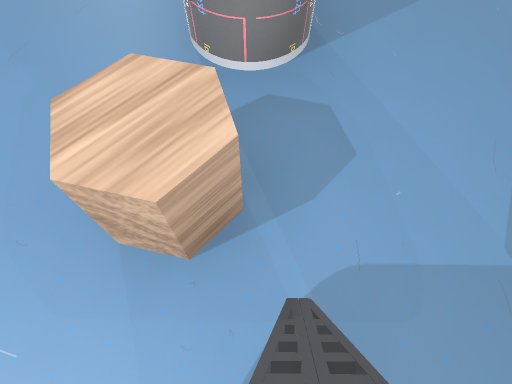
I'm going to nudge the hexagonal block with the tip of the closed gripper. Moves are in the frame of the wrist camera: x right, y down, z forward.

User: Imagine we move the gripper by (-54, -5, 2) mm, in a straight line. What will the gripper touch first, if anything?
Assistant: Nothing
